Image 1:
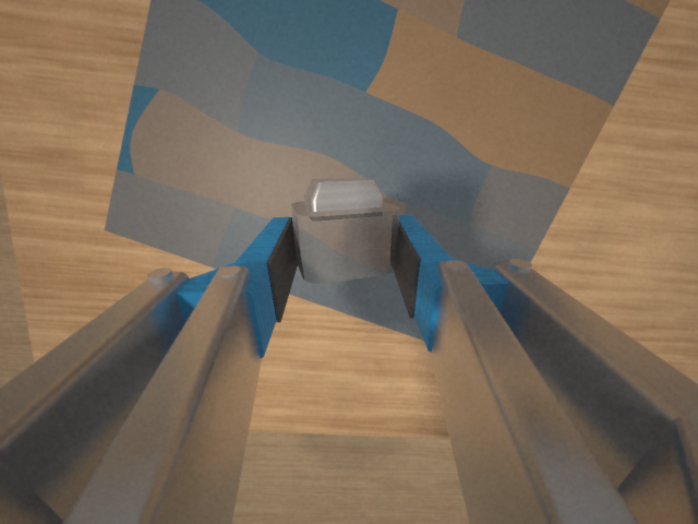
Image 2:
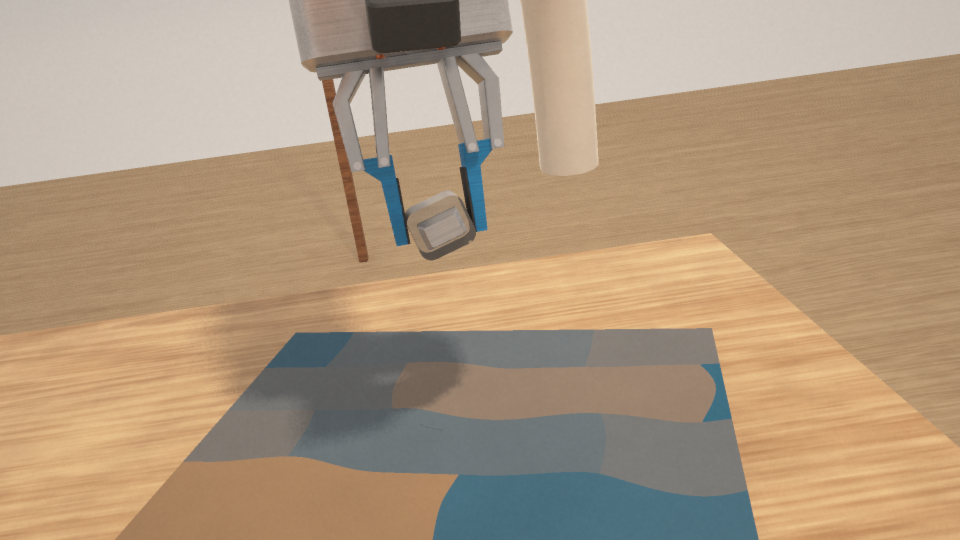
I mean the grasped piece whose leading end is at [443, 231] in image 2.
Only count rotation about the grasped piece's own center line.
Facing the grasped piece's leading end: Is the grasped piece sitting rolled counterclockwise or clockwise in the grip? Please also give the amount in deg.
Counterclockwise, 16 deg
